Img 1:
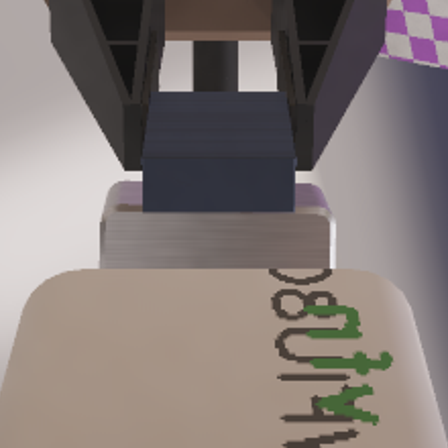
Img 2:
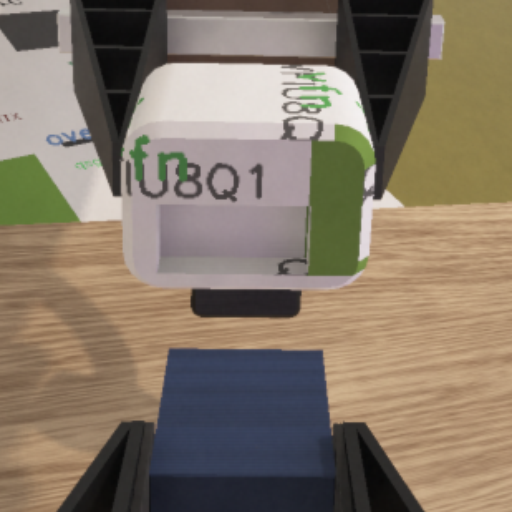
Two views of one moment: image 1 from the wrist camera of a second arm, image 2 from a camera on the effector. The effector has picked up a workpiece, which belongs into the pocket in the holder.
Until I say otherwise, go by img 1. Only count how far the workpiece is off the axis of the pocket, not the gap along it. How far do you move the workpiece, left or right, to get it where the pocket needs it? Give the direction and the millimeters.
2.6 mm left
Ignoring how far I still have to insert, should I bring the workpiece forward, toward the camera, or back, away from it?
I should bring it back.
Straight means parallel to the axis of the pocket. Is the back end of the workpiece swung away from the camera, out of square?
Yes
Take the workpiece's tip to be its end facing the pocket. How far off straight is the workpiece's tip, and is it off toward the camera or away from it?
2°, toward the camera
